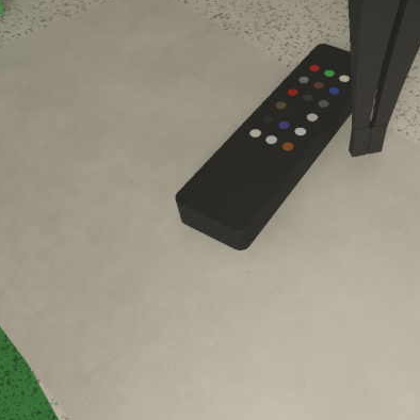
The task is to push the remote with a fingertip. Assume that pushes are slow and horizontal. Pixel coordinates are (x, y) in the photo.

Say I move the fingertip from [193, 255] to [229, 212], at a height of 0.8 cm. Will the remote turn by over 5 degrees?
No.
